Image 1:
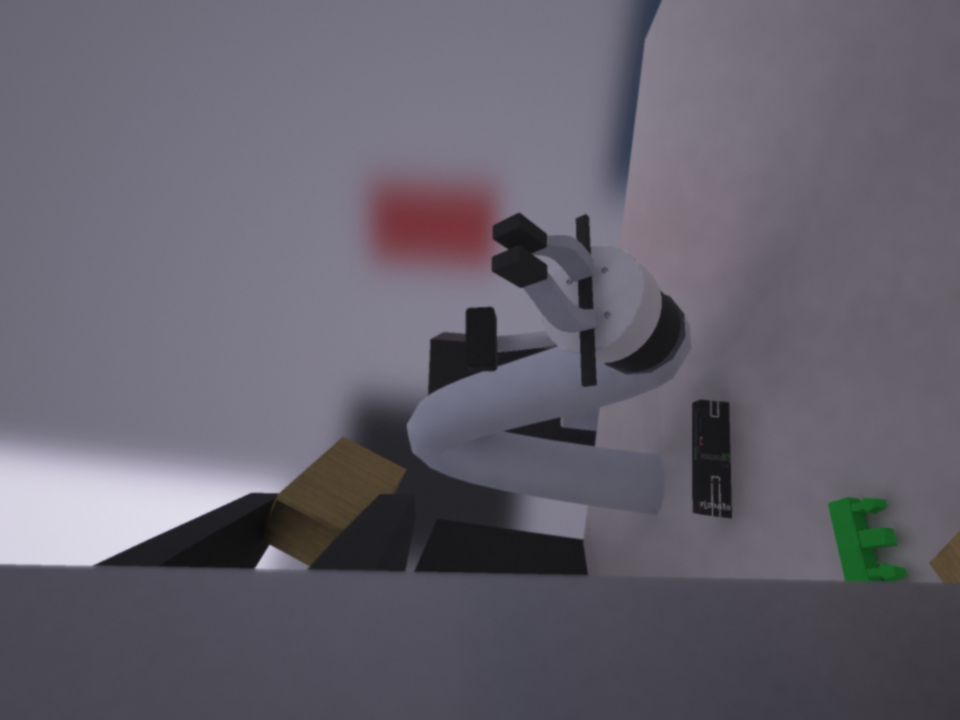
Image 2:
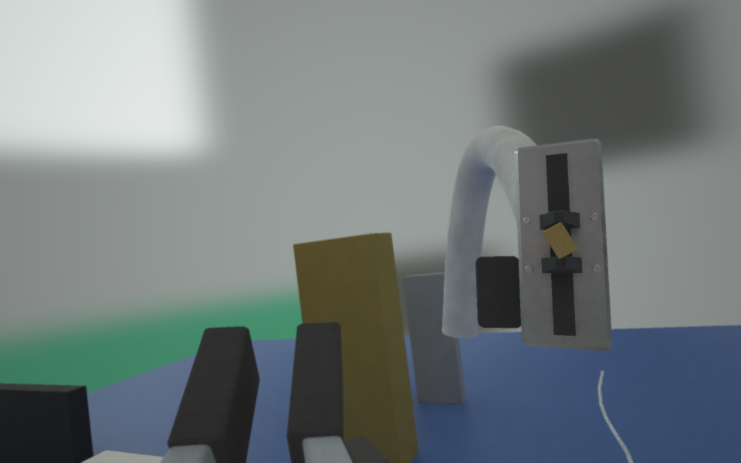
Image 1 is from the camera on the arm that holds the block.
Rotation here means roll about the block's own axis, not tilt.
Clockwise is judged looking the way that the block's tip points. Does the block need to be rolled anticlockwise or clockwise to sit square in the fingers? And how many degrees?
27 deg anticlockwise

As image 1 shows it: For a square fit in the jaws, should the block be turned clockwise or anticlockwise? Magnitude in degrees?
27 deg anticlockwise

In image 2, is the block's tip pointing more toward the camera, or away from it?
toward
